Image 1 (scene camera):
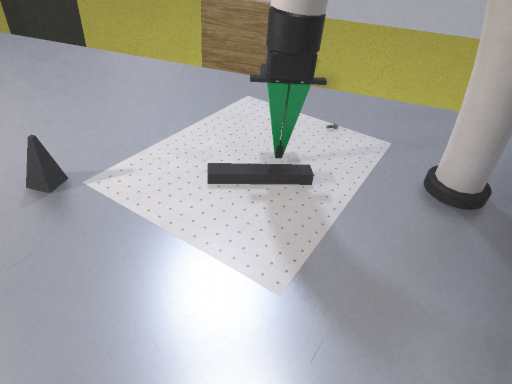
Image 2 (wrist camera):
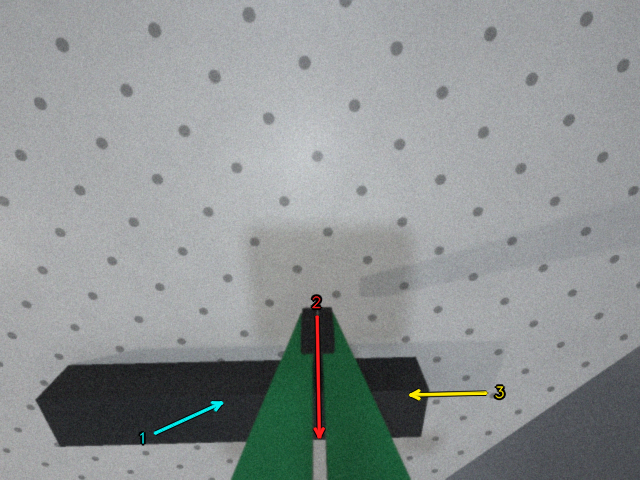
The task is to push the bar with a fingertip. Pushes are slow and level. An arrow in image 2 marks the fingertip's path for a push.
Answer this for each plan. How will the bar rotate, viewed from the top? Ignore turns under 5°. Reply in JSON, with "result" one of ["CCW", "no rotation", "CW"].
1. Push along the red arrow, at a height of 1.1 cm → {"result": "CW"}
